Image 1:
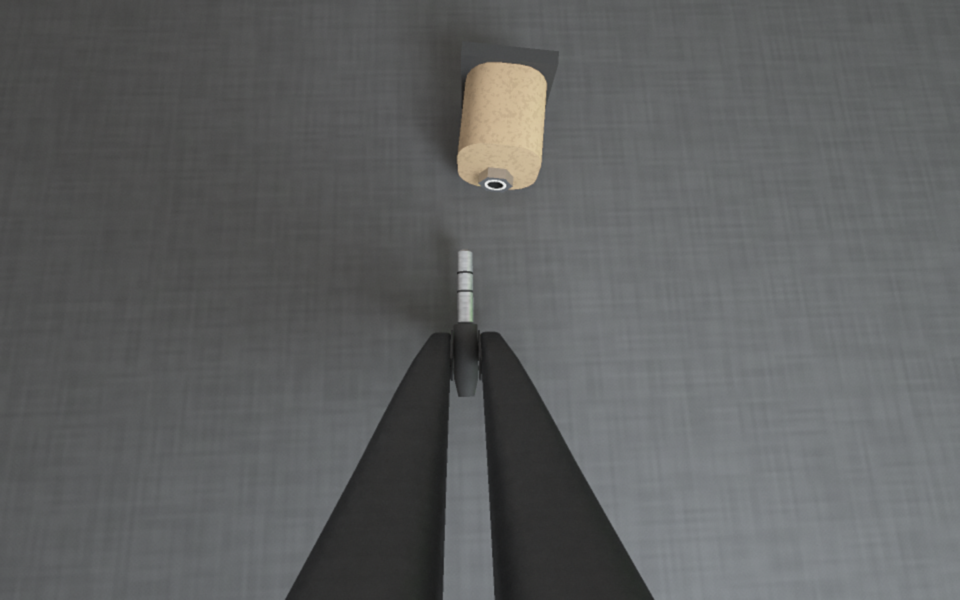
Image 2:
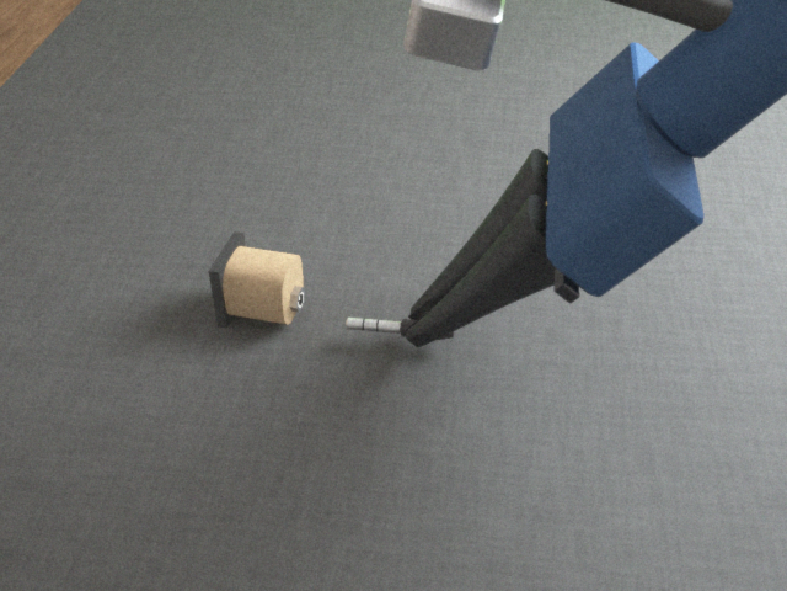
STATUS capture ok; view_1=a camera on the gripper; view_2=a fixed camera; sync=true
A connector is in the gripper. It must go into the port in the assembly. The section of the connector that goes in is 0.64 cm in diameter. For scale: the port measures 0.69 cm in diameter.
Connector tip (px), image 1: (464, 251)
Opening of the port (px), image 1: (495, 185)
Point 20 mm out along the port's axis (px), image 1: (491, 231)
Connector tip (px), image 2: (346, 323)
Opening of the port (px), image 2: (300, 299)
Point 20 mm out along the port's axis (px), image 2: (336, 305)
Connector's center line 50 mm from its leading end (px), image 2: (439, 330)
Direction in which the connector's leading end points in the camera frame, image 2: [-0.99, -0.08, 0.12]
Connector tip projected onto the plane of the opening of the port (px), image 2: (295, 314)
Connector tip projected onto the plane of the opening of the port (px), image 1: (471, 185)
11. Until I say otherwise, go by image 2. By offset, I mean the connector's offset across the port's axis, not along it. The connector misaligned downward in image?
Yes
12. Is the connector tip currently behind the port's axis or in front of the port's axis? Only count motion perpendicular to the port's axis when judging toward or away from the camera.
In front
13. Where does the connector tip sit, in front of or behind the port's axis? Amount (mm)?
In front, 6 mm
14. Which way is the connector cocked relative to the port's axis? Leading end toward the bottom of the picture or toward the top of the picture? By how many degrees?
Down, 5 deg
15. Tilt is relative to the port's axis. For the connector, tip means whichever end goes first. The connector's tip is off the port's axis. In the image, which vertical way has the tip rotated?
Down
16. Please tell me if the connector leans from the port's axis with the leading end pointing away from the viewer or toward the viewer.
Toward
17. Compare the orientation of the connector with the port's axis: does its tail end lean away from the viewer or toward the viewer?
Away
